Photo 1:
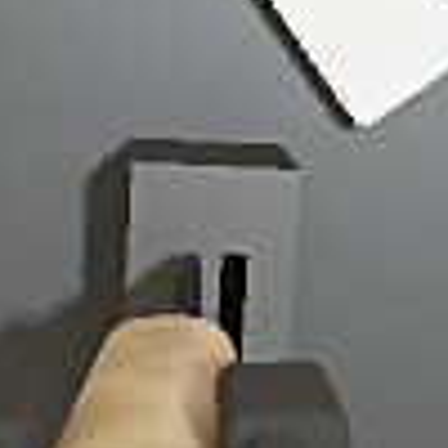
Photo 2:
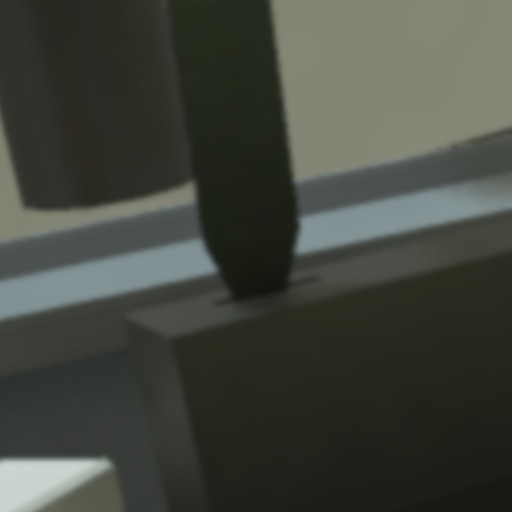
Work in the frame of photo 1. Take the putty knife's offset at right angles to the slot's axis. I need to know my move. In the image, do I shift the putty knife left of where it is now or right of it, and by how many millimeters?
Right of it, 4.0 mm
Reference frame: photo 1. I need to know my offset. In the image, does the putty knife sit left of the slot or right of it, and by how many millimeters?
Left of it, 4.0 mm
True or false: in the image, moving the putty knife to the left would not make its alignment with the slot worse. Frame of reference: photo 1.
False
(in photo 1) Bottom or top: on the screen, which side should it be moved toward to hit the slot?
bottom
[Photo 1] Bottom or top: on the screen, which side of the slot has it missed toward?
top
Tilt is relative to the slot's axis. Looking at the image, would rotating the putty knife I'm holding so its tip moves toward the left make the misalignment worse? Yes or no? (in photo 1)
No
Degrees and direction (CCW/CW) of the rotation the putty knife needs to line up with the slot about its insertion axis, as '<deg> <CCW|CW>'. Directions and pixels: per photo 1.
4.3 CW
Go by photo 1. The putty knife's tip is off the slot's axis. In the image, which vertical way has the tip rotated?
Up
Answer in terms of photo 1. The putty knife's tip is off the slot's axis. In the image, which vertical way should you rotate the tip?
Down
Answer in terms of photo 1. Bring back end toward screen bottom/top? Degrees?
Toward screen top, 1.7°
